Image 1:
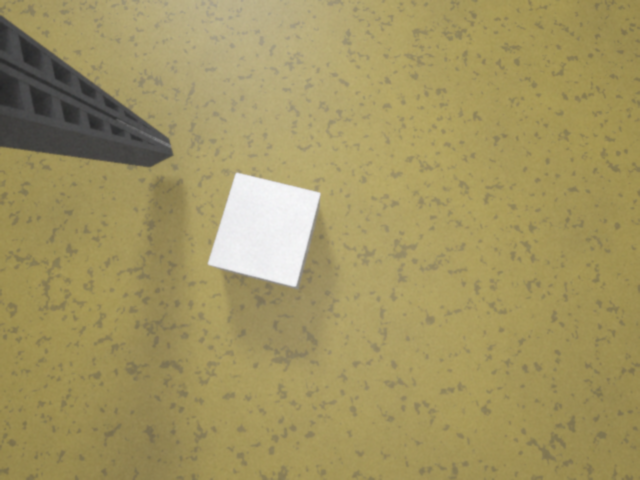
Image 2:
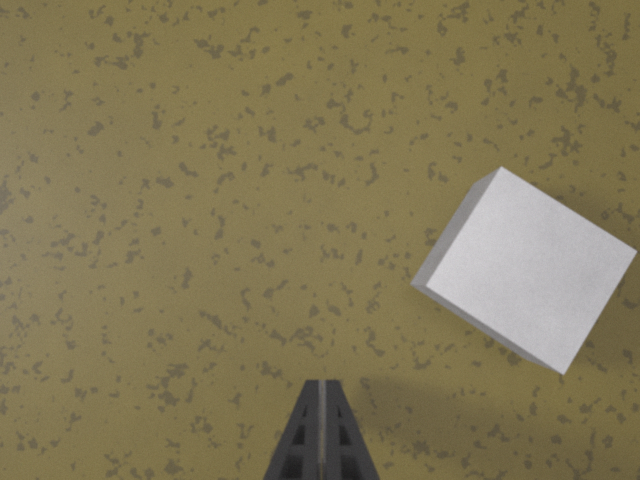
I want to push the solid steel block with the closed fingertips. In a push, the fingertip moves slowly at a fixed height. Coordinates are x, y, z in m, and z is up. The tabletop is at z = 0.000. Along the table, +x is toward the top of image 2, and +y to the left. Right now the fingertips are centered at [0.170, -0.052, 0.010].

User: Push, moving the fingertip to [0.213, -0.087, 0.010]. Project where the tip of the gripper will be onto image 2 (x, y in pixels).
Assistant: [436, 259]

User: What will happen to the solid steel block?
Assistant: It slides, and turns clockwise by about 25° (seen from above).
